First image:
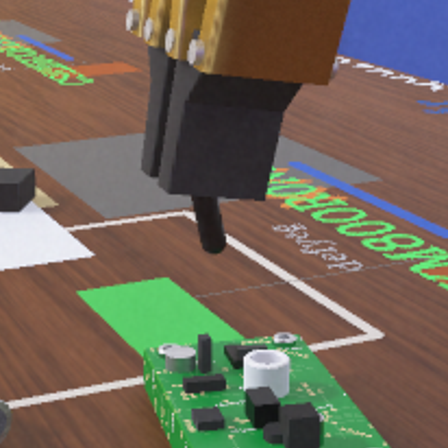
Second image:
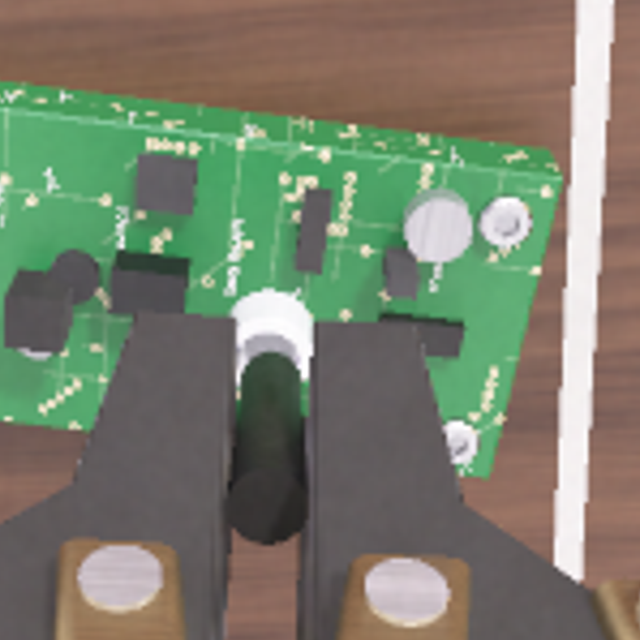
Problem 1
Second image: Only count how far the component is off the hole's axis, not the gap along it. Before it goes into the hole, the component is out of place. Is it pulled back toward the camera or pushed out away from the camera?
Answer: Pulled back
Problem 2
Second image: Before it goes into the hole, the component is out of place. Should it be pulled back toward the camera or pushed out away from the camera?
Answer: Pushed out
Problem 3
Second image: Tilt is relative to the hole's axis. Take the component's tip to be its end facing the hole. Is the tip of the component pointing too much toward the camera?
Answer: No
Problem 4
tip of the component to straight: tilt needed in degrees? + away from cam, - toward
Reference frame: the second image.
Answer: -11°
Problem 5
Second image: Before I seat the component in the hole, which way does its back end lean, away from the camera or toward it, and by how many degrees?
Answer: Toward the camera, by 11 degrees.
